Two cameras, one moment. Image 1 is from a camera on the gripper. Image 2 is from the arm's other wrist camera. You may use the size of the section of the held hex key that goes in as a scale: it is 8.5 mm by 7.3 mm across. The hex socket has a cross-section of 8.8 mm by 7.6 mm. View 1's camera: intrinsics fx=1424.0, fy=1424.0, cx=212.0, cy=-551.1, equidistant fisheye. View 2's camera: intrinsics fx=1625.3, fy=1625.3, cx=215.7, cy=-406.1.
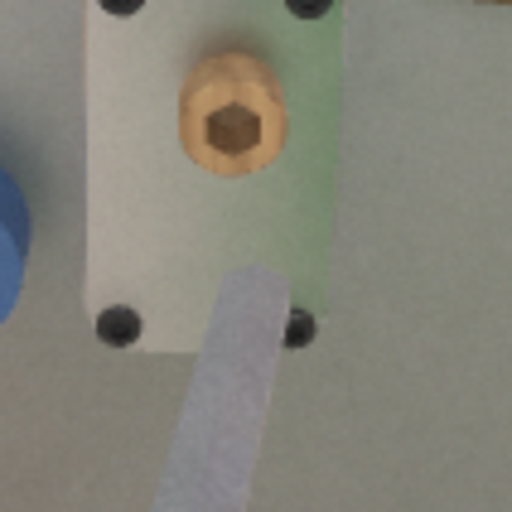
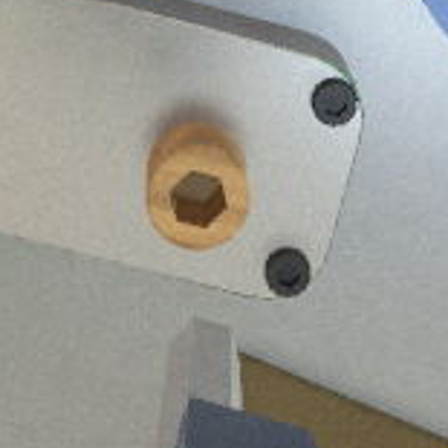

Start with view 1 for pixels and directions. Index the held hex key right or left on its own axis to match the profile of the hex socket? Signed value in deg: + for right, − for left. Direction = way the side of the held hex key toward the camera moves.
0.0
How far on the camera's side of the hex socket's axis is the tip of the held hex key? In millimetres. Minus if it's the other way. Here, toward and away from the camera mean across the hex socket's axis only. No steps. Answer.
-0.2
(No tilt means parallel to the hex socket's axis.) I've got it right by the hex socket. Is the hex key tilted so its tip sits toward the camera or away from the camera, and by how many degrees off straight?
Tip toward the camera, 4.3°
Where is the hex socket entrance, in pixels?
(233, 130)
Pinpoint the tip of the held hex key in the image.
(257, 290)
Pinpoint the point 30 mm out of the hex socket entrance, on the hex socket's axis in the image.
(241, 232)
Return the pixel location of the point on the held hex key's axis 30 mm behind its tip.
(210, 469)
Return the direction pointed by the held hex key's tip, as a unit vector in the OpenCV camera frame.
[0.17, -0.04, 0.99]
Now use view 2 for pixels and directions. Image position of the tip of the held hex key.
(204, 353)
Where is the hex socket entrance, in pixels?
(198, 199)
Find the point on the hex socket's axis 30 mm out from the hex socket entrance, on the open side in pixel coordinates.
(204, 292)
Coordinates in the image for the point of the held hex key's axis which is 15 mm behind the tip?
(202, 391)
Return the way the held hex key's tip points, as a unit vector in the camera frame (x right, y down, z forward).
[0.01, 0.19, 0.98]
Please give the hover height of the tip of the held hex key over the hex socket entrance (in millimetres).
43.6 mm
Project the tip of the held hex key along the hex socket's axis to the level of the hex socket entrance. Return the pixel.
(195, 207)
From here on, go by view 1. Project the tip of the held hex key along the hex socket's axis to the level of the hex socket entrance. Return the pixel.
(241, 130)
